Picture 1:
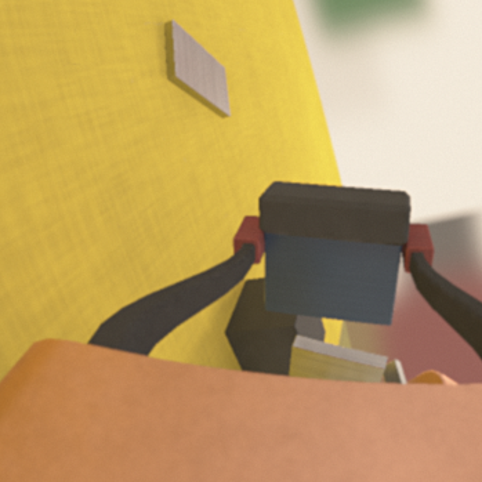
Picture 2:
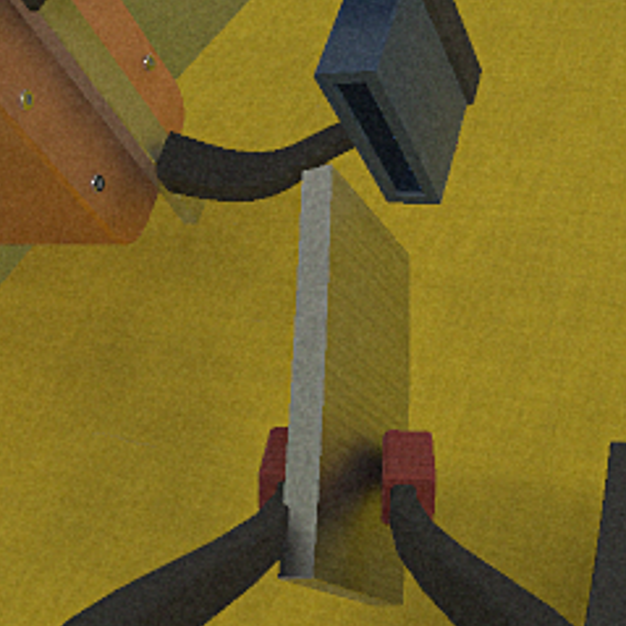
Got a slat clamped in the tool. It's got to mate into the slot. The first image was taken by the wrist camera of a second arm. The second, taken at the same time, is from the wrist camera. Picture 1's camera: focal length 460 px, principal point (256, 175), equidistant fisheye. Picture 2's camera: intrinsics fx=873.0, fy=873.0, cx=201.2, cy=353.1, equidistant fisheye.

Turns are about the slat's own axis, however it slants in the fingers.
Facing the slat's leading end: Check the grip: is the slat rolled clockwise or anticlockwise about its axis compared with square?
Clockwise
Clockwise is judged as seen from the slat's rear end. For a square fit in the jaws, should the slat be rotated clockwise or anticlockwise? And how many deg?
24 degrees clockwise
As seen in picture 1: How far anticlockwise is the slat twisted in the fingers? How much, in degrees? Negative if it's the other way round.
-24
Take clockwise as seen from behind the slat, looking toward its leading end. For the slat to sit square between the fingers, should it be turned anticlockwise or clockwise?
Clockwise
